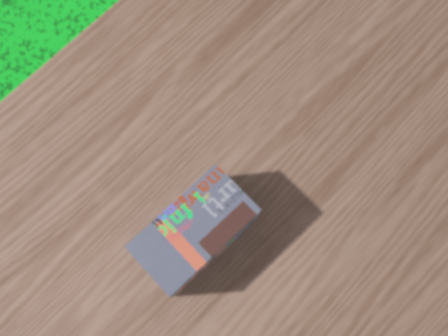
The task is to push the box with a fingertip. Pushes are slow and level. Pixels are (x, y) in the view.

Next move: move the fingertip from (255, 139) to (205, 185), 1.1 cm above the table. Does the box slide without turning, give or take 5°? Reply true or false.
false
